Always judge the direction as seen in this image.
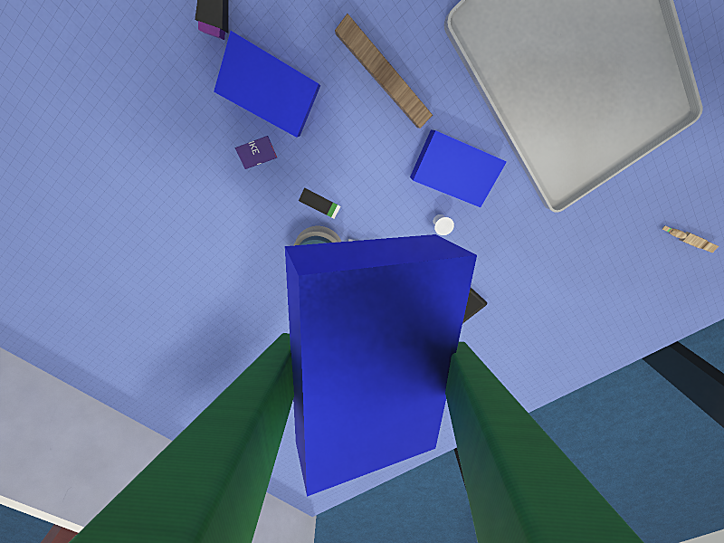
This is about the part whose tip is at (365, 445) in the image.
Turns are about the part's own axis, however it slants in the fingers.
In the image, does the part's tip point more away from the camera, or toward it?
Away
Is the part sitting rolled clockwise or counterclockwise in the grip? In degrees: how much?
24.8° counterclockwise
